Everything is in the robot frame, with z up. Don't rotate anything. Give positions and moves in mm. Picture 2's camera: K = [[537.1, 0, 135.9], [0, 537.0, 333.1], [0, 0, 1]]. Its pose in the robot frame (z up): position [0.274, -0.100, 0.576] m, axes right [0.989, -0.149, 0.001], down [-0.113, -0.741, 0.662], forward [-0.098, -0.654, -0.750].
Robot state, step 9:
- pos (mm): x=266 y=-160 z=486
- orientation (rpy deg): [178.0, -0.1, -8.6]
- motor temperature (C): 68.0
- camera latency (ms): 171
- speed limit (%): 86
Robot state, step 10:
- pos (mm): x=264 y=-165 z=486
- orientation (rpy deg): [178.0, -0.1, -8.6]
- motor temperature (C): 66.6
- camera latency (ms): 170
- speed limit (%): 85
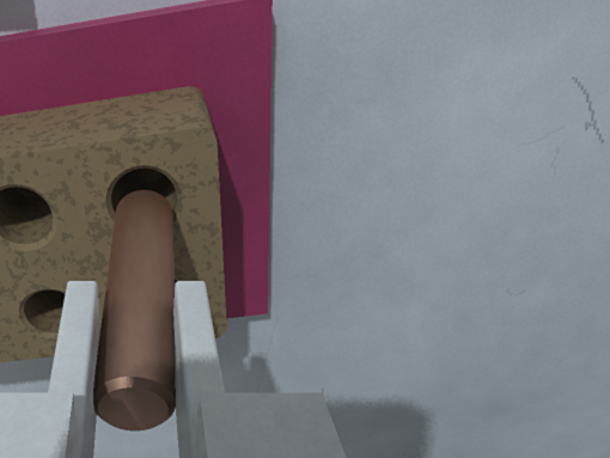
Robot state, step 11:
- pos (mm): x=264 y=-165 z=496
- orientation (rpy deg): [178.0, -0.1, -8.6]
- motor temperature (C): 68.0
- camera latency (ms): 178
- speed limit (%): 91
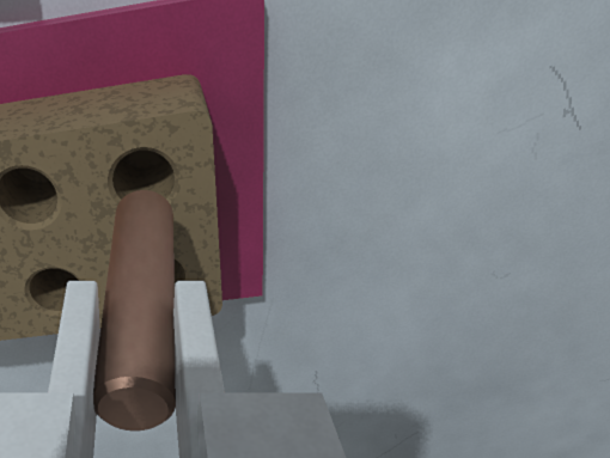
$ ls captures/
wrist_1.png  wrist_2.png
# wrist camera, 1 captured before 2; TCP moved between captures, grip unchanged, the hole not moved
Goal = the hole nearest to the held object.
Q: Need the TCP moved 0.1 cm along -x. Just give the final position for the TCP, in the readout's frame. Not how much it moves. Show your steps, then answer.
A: Now at x=264 y=-165 z=496
Move by x=-1 y=0 z=0
x: 264 - 1 = 263
y: -165 + 0 = -165
z: 496 + 0 = 496
Answer: x=263 y=-165 z=496
